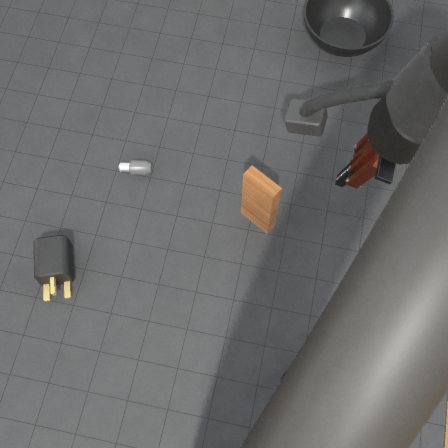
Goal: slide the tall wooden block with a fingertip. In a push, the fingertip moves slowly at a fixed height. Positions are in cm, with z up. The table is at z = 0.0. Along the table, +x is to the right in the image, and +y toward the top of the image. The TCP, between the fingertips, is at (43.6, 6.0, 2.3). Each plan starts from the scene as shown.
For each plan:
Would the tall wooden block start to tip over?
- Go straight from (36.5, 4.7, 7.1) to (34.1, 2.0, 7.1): Yes.
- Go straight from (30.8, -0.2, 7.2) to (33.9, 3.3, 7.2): Yes.
